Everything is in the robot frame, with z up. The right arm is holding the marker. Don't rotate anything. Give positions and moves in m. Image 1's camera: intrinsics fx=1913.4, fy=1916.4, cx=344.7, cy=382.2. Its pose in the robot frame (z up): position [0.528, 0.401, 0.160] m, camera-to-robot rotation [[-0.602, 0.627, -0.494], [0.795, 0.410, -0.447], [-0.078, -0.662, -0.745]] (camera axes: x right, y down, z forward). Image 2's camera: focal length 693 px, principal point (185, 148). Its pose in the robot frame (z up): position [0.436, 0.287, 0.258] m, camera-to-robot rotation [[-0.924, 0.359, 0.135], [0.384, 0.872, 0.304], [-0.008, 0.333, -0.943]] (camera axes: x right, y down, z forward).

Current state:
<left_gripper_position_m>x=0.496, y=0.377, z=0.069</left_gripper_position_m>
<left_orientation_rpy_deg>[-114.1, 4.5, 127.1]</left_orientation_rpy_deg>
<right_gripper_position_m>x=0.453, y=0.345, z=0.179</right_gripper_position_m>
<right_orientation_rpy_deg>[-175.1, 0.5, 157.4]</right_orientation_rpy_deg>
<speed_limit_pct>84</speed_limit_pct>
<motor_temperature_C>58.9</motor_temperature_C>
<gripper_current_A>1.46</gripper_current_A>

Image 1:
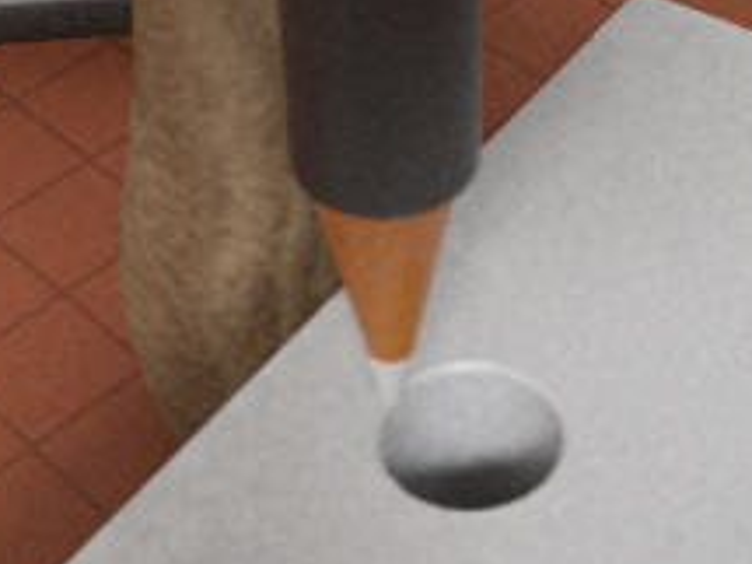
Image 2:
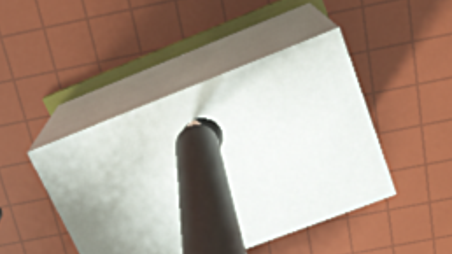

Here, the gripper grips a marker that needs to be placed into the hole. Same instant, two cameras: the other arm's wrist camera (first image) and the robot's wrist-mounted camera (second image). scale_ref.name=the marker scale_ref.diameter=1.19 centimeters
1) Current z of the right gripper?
0.179
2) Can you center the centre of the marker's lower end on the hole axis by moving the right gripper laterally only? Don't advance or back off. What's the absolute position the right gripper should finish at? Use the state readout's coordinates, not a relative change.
x=0.452, y=0.351, z=0.179
